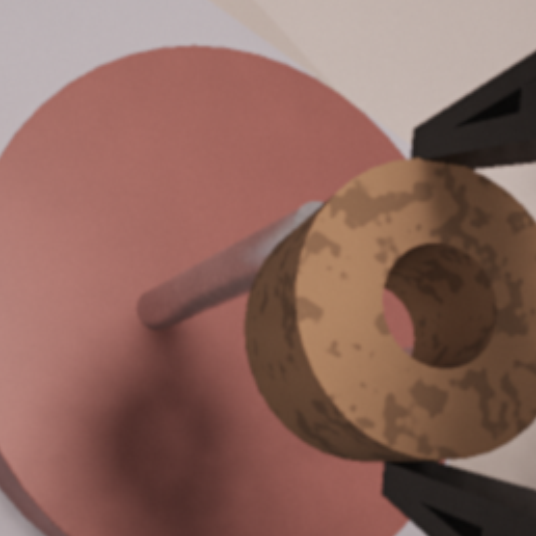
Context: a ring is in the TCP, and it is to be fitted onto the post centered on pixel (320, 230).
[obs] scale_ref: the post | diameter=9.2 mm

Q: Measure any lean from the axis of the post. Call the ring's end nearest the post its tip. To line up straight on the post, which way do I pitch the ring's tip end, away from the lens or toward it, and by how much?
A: Toward the lens, 11°
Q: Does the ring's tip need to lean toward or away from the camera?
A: It needs to lean toward the camera.
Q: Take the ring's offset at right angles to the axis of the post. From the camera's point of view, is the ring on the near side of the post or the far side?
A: The near side.
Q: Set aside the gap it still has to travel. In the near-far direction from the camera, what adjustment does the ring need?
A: Move it farther from the camera.
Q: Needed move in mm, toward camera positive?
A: -8 mm
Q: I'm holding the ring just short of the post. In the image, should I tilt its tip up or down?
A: Up
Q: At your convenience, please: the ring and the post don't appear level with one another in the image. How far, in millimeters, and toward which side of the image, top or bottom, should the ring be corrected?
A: Toward the top, 16 mm
